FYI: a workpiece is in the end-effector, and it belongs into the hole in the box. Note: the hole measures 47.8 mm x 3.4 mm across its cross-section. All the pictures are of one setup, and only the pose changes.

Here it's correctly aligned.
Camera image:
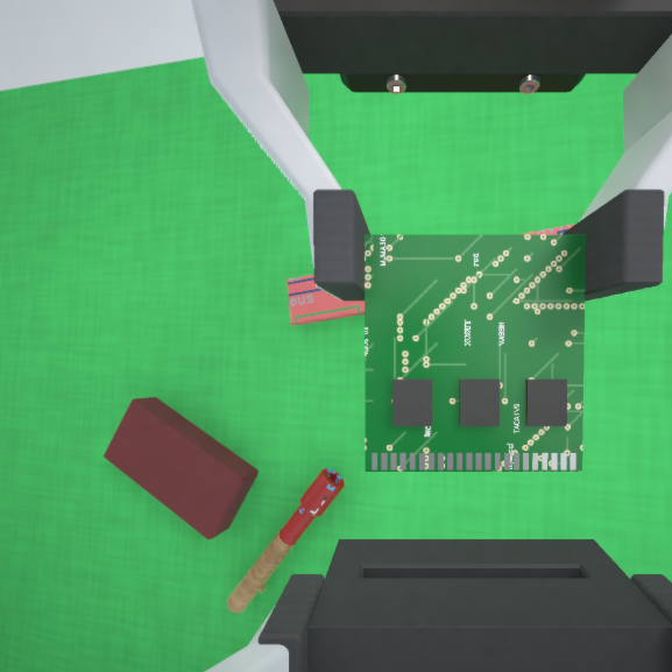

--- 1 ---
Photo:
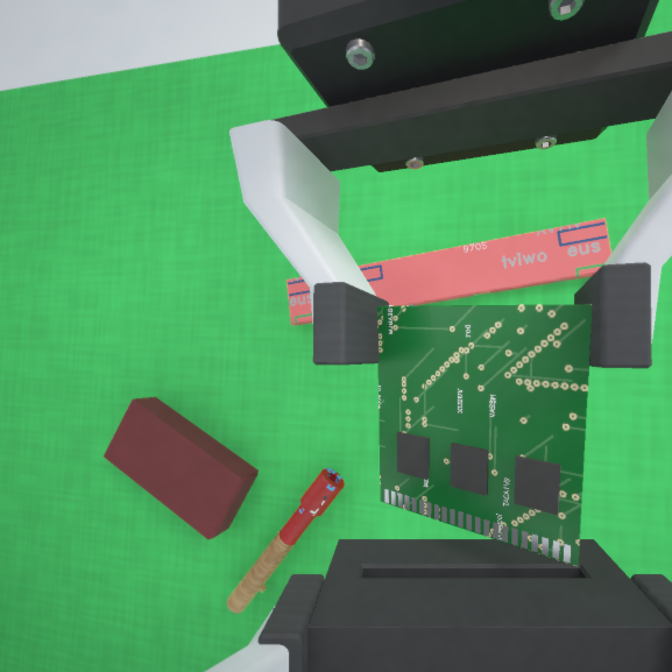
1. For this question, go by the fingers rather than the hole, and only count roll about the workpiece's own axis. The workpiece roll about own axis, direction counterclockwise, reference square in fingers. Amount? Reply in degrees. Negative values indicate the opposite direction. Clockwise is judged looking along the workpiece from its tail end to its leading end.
-13.9
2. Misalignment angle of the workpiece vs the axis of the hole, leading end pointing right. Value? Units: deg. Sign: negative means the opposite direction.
-0.5
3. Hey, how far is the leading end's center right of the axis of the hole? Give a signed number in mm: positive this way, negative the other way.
-1.5
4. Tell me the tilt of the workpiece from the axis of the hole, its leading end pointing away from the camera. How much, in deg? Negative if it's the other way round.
5.2
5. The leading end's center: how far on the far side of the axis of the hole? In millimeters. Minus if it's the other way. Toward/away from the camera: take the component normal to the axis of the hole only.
3.5
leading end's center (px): [466, 528]
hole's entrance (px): [472, 570]

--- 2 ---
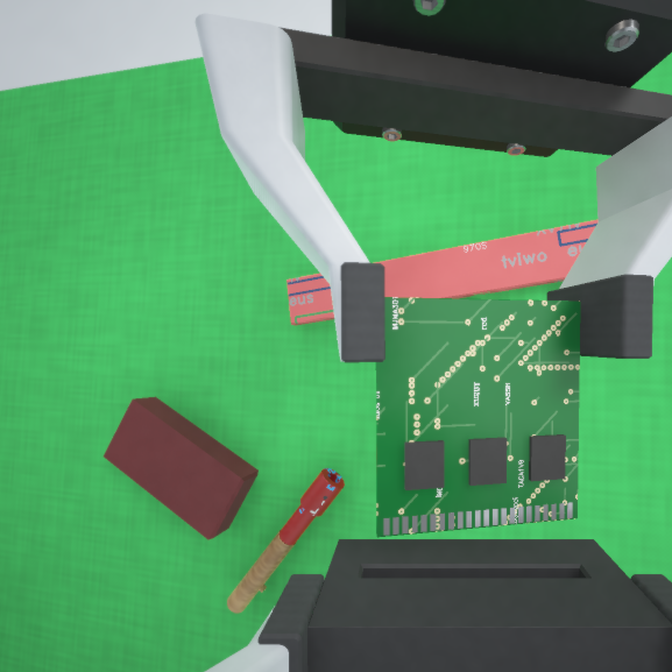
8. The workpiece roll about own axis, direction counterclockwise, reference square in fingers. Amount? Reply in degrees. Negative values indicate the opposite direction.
-2.3
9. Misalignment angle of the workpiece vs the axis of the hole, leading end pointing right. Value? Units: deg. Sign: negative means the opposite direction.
0.0
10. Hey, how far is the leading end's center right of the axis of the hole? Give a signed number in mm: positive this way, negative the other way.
1.7
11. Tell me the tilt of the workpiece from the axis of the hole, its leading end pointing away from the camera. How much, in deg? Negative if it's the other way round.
0.0
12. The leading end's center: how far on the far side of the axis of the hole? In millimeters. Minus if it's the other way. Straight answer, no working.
2.4
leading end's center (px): [480, 526]
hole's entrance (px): [472, 570]

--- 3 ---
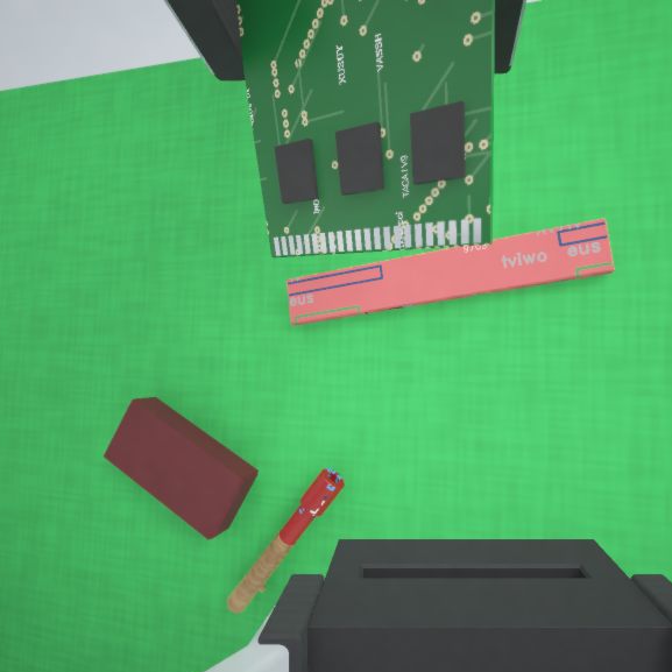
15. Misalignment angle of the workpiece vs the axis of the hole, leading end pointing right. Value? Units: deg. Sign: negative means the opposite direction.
2.4
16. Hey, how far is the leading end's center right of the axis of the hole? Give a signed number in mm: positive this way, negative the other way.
-21.2
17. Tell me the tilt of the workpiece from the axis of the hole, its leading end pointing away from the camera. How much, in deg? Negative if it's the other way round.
13.6
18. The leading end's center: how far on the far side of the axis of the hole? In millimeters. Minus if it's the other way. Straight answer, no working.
-10.3
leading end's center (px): [366, 252]
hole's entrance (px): [472, 570]

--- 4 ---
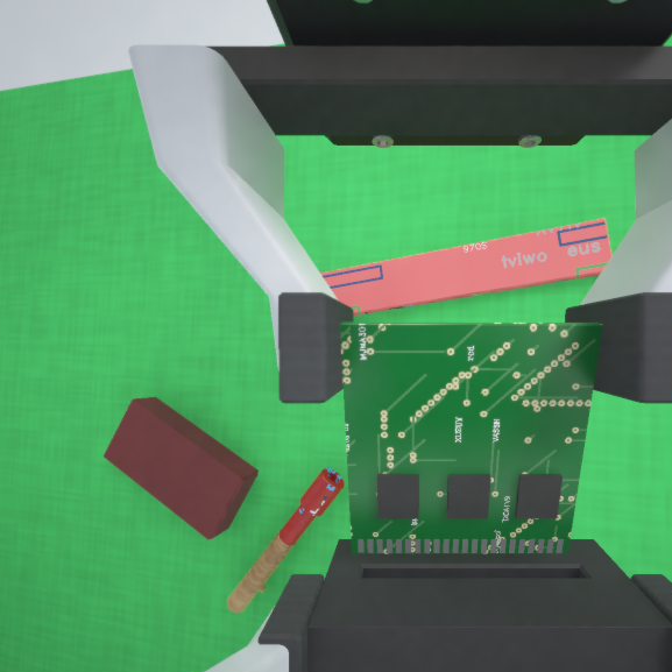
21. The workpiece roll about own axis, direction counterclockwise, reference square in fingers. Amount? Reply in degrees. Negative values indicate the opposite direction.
0.0
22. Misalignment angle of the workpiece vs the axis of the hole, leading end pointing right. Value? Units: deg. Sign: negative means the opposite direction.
-2.4
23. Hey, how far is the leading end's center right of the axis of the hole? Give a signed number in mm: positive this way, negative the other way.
-2.8
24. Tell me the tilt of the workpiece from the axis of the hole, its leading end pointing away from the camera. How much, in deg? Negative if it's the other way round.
13.8
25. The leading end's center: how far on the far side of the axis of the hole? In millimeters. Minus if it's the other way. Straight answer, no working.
-0.6
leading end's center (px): [459, 551]
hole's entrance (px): [472, 570]

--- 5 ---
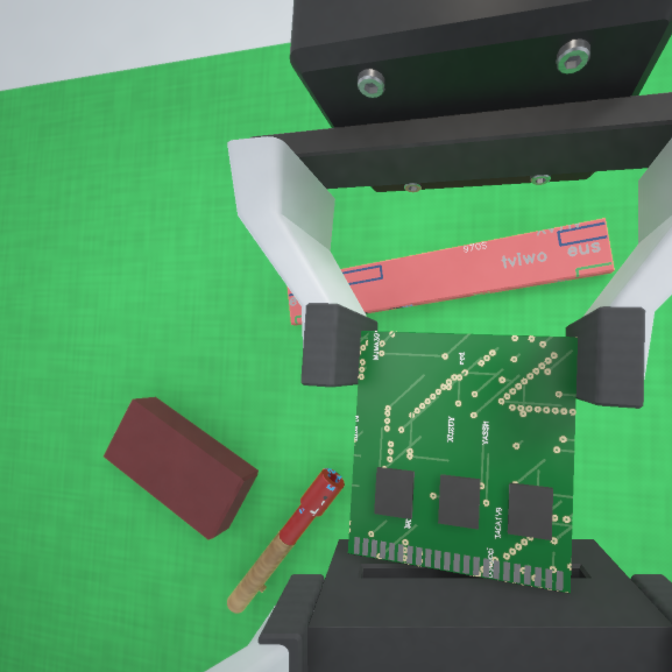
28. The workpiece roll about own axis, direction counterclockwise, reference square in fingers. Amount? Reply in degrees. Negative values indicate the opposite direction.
0.0
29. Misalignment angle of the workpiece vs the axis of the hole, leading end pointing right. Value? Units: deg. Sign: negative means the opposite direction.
-2.3
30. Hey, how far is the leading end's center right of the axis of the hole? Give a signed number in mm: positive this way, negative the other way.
-4.4
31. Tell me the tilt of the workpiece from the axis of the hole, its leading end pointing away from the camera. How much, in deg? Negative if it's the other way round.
-4.9
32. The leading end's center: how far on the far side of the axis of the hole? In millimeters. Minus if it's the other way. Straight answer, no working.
-2.8
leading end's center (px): [451, 570]
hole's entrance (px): [472, 570]
